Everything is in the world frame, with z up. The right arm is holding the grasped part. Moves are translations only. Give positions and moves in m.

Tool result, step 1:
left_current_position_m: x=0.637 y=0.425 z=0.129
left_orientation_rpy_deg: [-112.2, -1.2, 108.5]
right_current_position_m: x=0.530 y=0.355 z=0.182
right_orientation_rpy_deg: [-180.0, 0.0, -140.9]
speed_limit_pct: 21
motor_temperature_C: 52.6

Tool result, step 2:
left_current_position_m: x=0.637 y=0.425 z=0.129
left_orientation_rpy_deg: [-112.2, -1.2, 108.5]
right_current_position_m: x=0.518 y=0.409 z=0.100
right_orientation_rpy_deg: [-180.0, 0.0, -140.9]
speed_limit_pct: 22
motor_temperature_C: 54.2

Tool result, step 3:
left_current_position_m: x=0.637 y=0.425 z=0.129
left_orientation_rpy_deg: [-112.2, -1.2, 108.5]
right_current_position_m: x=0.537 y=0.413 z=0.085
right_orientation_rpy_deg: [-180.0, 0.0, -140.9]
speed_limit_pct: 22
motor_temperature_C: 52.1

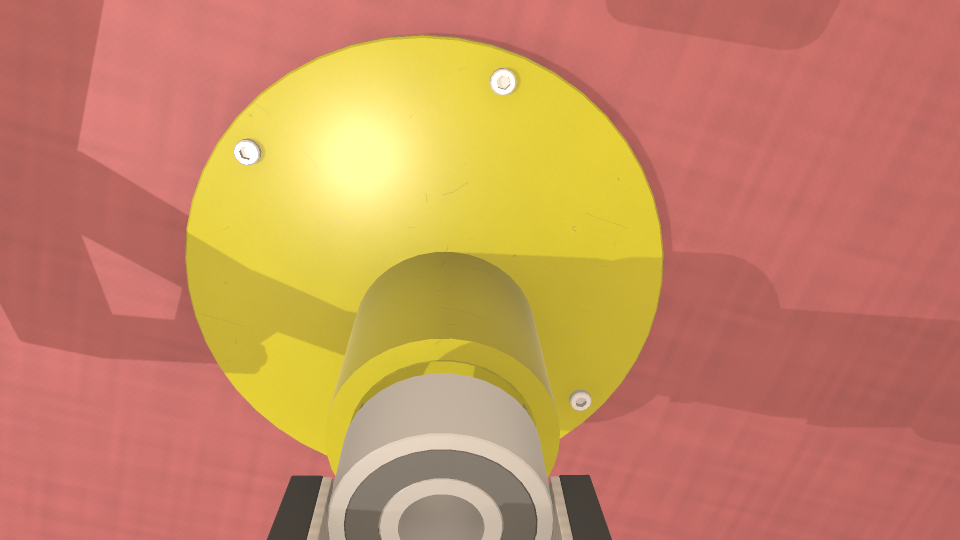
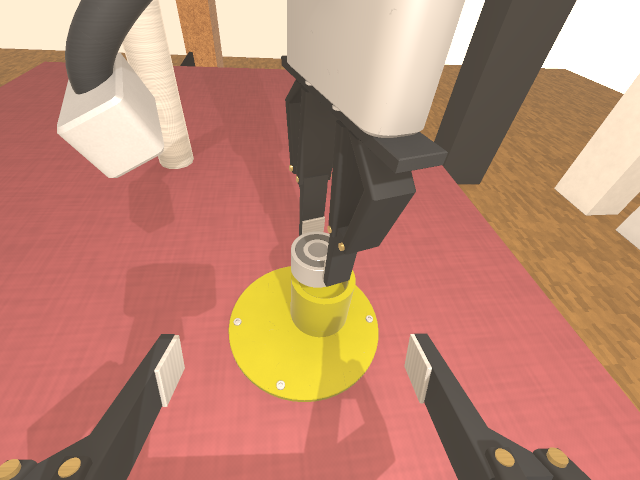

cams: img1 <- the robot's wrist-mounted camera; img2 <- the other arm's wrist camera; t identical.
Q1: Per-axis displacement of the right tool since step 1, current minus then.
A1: x=0.007 y=0.058 z=-0.097

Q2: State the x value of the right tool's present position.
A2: 0.537

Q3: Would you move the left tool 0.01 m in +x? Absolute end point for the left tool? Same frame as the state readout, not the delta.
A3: x=0.647 y=0.425 z=0.129

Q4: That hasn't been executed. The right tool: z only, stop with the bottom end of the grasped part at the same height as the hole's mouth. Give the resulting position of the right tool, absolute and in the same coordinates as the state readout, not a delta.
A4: x=0.537 y=0.413 z=0.069
